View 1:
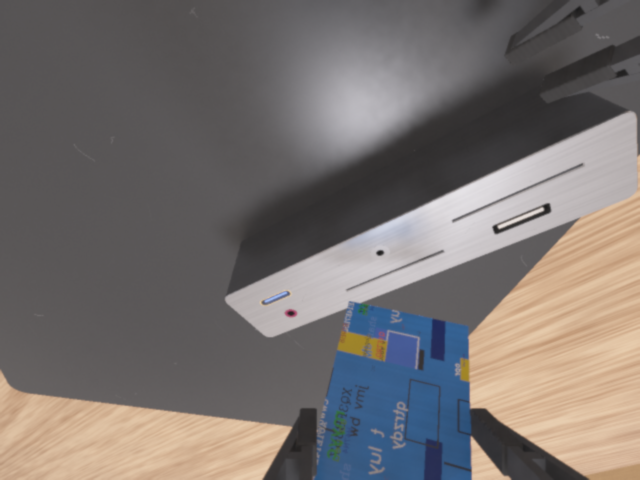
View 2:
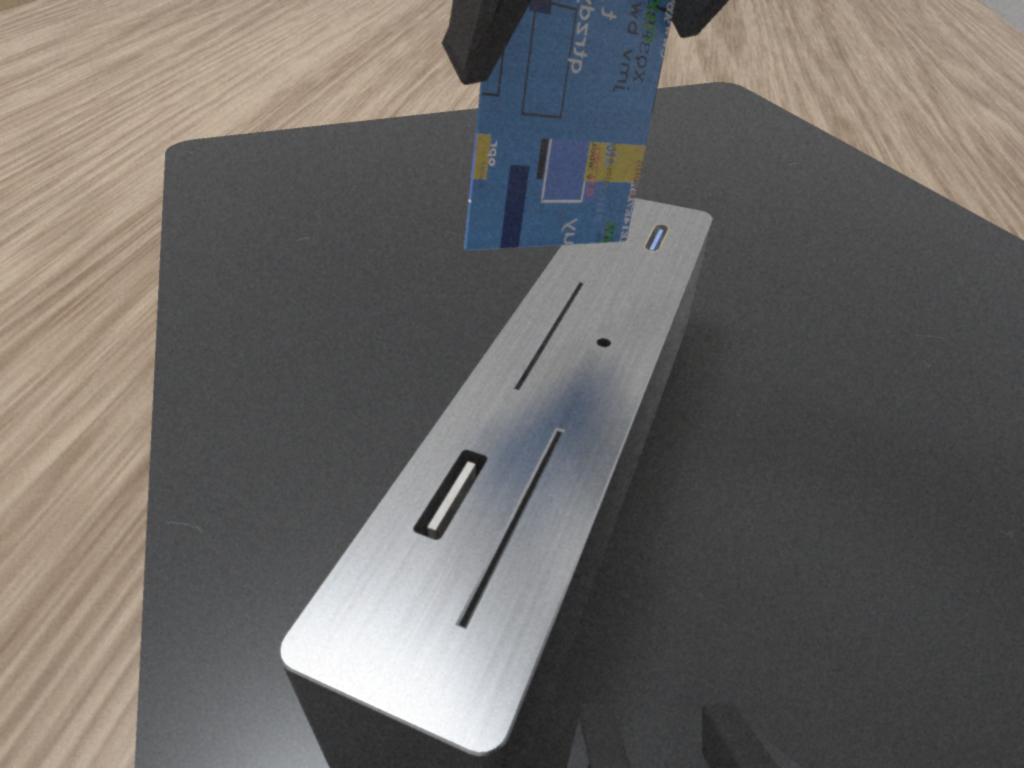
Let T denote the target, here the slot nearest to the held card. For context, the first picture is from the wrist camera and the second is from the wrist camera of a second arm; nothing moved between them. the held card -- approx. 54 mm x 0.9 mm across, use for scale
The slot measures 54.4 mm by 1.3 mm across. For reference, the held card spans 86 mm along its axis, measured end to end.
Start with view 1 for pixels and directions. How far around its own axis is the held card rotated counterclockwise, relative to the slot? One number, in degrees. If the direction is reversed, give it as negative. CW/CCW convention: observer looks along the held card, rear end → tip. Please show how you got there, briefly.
Across its tip, its midline runs from [351, 301] to [464, 325]
Matched to the slot, that would run from [357, 317] to [465, 308]
So it's rolled about 31° clockwise
Answer: -31

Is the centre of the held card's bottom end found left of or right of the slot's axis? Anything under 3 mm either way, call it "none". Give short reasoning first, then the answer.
Tip at [406, 313], slot at [392, 271]
Gap along the axis ≈ 27.5 mm
Pushed straight in, it lands at [396, 271]
Its miss has a component of 3.5 px right
Scale that way ≈ 1.95 px/mm
Offset = 3.5 / 1.95 = 1.8 mm
Answer: none

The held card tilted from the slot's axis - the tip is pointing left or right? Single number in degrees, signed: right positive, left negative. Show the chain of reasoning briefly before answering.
Tip at [406, 313]
50 mm back along its center line: [393, 429]
If it were straight, that would be at [435, 426]
The difference has a component of 42.0 px left
At about 2.84 px/mm, that's 42.0 / 2.84 = 14.8 mm
Its rear end leans asin(14.8 / 50) = 17° that way, so its tip points right
Answer: 17

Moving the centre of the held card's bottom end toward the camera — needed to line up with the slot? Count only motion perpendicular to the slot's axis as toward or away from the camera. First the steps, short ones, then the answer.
View 1: tip at [406, 313], slot at [392, 271]
View 2: tip at [552, 245], slot at [552, 329]
Let g be the gap along the axis, d the offset away from view 1's camera, and s the offset to the right in view 1
s ≈ 1.8 mm
In view 1 it looks 19.8 mm out along the axis: 0.71 g + 0.71 d = 19.8
In view 2 it looks -1.5 mm across the axis (right is positive): -0.86 d - 0.51 s = -1.5
Solving: g = 27.2 mm, d = 0.7 mm
Answer: yes

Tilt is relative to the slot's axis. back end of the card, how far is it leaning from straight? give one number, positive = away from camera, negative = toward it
+5°

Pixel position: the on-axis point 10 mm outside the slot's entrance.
[395, 285]

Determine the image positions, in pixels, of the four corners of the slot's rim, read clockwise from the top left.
[347, 289], [440, 251], [441, 252], [348, 290]

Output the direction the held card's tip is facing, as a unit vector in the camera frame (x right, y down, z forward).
[0.26, -0.73, 0.63]

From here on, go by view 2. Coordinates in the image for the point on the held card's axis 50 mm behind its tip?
[587, 23]

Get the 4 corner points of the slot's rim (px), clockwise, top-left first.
[578, 282], [582, 283], [519, 386], [515, 384]

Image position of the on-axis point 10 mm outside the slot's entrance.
[554, 300]

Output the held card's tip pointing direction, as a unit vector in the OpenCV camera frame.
[-0.13, 0.90, 0.43]

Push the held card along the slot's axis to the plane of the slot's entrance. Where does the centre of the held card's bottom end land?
[546, 331]
